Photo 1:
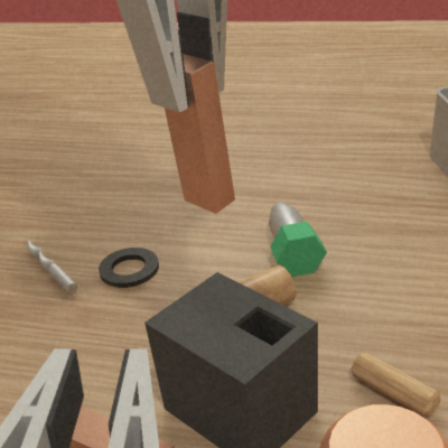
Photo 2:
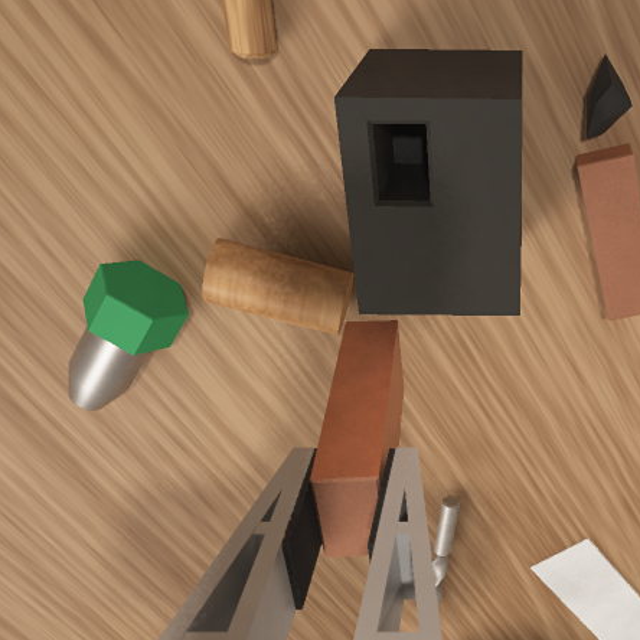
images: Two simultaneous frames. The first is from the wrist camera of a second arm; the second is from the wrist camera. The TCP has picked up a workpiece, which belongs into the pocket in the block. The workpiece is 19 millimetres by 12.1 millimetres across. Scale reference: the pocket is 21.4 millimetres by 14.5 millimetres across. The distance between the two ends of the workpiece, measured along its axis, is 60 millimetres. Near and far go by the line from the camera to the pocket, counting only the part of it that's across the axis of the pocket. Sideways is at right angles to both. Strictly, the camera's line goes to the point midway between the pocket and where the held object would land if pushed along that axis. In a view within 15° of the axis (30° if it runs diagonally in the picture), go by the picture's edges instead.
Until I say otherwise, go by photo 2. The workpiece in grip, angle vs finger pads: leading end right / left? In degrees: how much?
left, 4°

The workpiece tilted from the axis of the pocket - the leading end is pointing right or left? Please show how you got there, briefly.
Leading end at (376, 354)
50 mm back along its center line: (356, 484)
If it were straight, that would be at (337, 485)
The difference has a component of 17.1 px right
At about 5.24 px/mm, that's 17.1 / 5.24 = 3.3 mm
Its tail end leans asin(3.3 / 50) = 4° that way, so its leading end points left
Final answer: left

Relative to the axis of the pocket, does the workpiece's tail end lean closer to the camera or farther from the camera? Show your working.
If it were straight, the workpiece would be seen about 32° from end-on
It's seen about 31° from end-on
Its tail end leans 32 - 31 = 1° closer to the camera, so its leading end points farther from the camera
Final answer: closer

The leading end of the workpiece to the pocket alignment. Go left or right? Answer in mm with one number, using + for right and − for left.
-8.9

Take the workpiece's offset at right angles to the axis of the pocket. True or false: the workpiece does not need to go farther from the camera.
True

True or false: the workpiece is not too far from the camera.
False

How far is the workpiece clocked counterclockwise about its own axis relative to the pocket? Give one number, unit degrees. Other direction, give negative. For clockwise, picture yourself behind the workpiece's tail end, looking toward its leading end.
+1
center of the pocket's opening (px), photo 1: (264, 325)
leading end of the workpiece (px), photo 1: (209, 201)
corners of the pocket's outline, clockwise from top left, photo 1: (236, 324), (257, 308), (292, 326), (272, 344)
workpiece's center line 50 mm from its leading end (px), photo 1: (189, 89)
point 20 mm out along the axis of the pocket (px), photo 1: (262, 291)
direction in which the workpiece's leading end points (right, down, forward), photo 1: [0.13, 0.71, 0.69]
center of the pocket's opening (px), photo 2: (401, 164)
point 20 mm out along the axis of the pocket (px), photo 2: (391, 189)
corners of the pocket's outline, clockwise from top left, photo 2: (371, 124), (425, 125), (430, 202), (378, 201)
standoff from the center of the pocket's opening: 54.6 mm
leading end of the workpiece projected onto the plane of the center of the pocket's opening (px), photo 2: (403, 261)
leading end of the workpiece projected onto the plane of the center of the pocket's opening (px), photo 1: (222, 299)
